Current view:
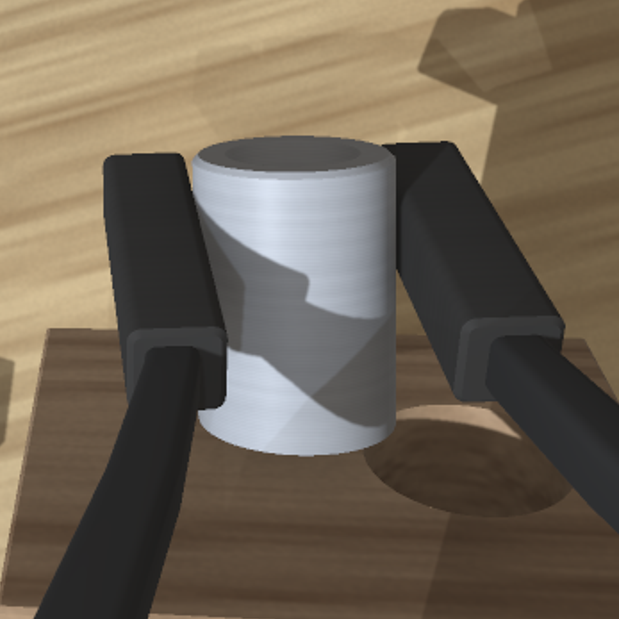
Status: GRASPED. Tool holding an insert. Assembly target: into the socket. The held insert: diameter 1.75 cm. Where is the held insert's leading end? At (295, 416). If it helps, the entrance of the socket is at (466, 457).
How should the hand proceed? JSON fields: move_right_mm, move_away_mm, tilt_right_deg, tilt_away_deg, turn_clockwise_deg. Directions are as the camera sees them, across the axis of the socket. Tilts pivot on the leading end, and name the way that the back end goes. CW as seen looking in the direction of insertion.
{"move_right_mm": 14.9, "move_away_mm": 0.2, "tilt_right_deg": 3, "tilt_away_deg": -10, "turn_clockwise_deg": 0}
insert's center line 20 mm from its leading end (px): (292, 204)
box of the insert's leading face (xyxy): [199, 383, 395, 455]
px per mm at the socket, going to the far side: 6.2
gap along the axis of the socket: 2 mm
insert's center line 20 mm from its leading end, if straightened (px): (300, 216)
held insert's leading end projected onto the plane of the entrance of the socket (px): (294, 439)
